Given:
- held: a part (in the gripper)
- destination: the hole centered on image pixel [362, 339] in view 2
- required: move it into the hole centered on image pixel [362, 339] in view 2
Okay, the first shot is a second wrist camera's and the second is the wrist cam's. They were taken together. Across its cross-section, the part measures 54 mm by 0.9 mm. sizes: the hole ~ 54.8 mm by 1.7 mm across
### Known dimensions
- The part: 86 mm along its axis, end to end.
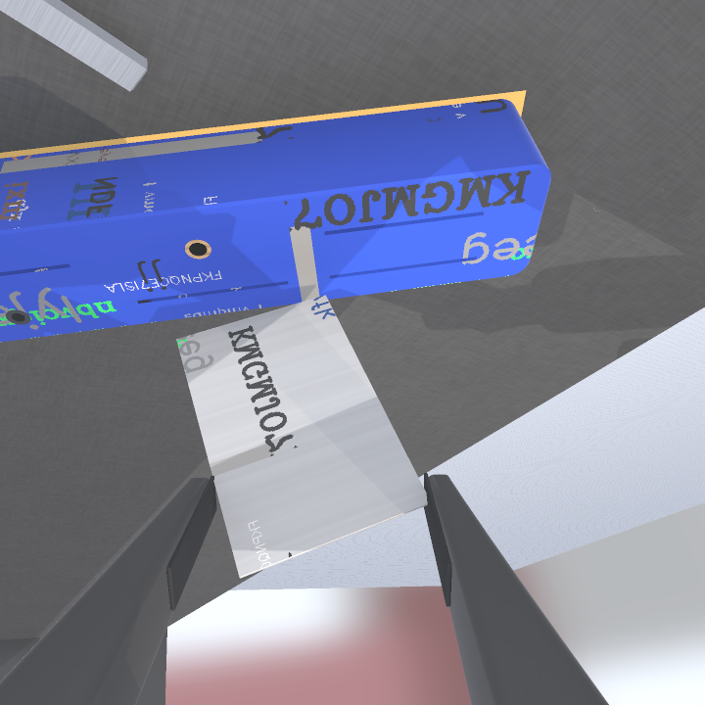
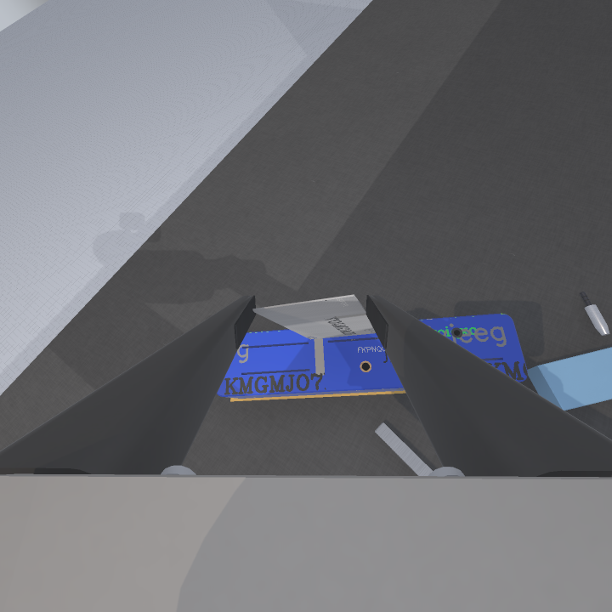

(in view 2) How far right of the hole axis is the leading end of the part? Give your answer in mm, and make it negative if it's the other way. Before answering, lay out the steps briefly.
Leading end at [344, 335], hole at [362, 339]
Gap along the axis ≈ 13.8 mm
Pushed straight in, it lands at [344, 339]
Its miss has a component of 18.2 px left
Scale that way ≈ 1.29 px/mm
Offset = 18.2 / 1.29 = 14.1 mm
Answer: -14.1

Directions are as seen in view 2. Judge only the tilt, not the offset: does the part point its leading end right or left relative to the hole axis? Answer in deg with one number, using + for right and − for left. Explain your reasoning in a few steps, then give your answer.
Leading end at [344, 335]
50 mm back along its center line: [322, 320]
If it were straight, that would be at [343, 315]
The difference has a component of 20.6 px left
At about 1.71 px/mm, that's 20.6 / 1.71 = 12.0 mm
Its tail end leans asin(12.0 / 50) = 14° that way, so its leading end points right
Answer: 14

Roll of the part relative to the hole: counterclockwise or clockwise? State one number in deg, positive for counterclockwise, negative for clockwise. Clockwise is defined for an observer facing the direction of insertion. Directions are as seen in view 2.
-2

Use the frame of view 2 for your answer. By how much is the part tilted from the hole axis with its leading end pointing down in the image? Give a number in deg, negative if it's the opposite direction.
-2
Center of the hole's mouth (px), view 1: [213, 292]
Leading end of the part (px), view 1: [253, 316]
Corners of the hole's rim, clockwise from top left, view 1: [138, 300], [286, 281], [286, 284], [140, 303]
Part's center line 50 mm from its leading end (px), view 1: [296, 430]
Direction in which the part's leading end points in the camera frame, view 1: [-0.36, -0.72, 0.59]
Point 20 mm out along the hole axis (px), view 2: [364, 333]
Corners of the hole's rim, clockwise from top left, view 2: [328, 340], [397, 335], [398, 337], [328, 342]
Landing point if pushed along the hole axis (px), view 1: [251, 288]

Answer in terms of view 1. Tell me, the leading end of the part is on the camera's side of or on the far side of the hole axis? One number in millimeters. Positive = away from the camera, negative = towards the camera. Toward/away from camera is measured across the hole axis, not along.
-2.3

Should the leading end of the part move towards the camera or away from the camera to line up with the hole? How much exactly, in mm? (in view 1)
Away, 2.3 mm

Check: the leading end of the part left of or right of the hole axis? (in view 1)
Right

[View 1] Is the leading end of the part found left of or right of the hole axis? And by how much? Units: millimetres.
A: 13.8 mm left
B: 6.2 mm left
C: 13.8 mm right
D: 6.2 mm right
C
